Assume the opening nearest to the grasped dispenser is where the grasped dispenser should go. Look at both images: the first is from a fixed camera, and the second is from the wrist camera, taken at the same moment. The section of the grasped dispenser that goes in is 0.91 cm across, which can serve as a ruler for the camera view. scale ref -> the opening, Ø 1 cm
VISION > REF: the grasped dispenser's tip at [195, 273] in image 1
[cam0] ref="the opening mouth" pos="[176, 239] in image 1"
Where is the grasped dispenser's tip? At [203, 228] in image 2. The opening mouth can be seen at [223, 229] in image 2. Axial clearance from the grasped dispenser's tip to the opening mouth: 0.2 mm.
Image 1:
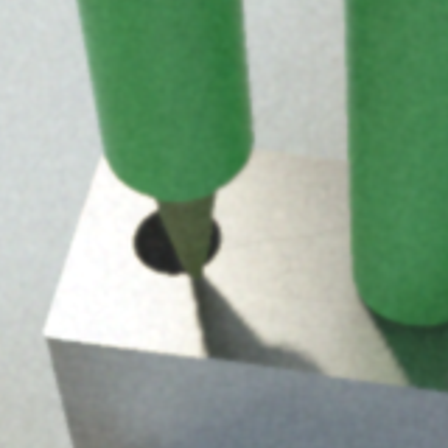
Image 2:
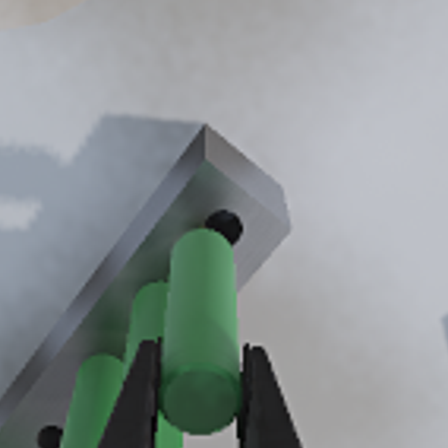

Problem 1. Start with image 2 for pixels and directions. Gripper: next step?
Shift the grasped dispenser 5.2 mm right. Then slide it straight in.
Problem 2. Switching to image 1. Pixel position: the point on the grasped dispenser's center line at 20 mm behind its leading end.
[180, 154]
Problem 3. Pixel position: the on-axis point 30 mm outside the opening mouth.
[149, 52]
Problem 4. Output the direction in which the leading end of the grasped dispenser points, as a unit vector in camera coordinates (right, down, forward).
[0.04, 0.56, 0.83]
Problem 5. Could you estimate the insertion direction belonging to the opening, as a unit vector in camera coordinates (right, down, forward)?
[0.04, 0.56, 0.83]
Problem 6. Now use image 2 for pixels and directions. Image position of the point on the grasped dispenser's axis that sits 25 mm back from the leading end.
[202, 264]
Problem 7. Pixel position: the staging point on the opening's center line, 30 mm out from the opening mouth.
[225, 273]
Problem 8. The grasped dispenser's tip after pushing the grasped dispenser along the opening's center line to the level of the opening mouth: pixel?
[203, 228]
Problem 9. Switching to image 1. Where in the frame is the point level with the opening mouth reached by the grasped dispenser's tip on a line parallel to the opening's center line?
[195, 274]
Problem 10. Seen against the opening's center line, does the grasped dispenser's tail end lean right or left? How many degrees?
0 degrees
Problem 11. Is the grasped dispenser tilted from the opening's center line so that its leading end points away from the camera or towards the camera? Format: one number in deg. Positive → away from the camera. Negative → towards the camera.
0
